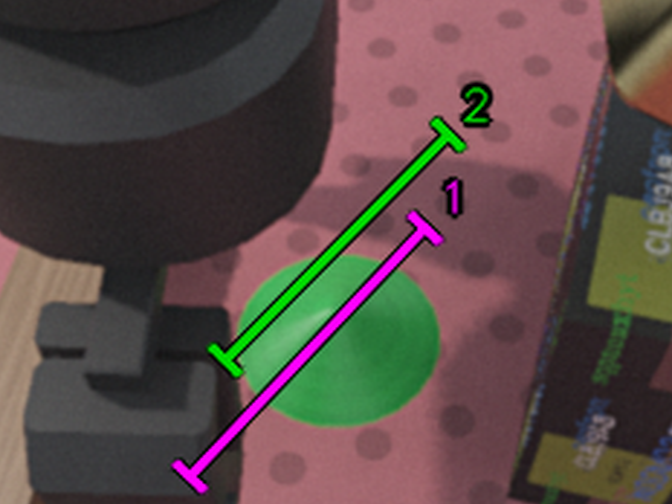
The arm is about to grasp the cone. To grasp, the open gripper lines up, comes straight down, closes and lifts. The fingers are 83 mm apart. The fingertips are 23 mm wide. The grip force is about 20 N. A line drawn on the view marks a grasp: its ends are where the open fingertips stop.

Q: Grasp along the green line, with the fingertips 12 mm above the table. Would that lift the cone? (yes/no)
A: no
